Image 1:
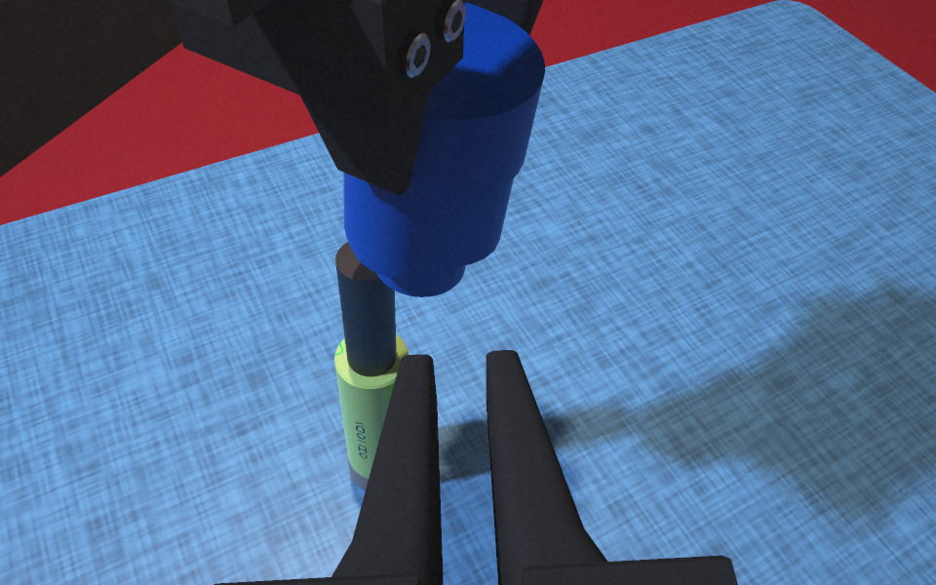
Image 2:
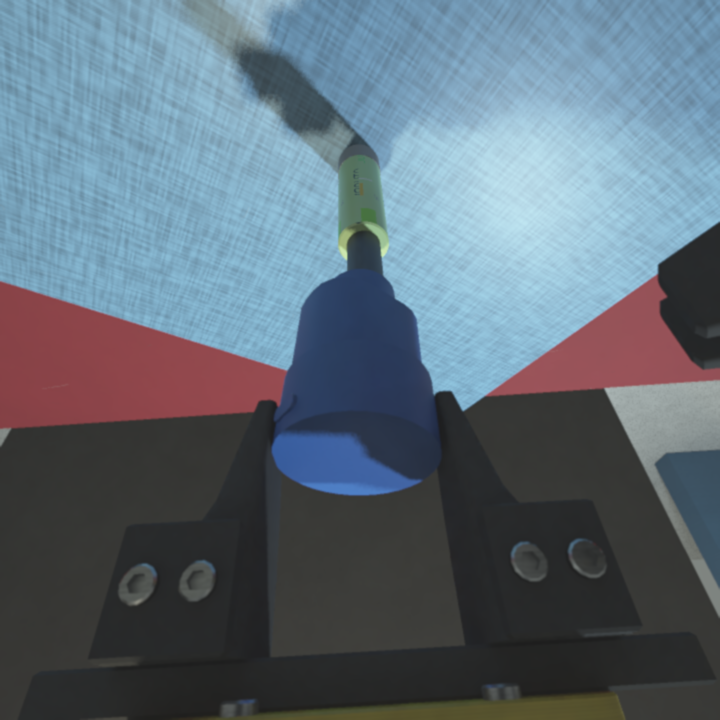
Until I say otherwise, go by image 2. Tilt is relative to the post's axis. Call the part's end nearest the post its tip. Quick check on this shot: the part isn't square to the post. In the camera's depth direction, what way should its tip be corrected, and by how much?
Toward the camera, 2.9°

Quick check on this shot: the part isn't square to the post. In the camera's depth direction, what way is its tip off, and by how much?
Away from the camera, 2.9°

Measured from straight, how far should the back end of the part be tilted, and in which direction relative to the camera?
2.9°, away from the camera

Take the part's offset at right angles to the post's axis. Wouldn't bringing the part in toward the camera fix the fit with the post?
No

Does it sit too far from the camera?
No.

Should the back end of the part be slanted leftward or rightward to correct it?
It should be slanted rightward.

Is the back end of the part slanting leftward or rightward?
It slants leftward.

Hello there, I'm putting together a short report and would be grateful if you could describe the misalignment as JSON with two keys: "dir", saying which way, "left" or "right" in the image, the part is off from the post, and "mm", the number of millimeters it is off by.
{"dir": "left", "mm": 2.0}
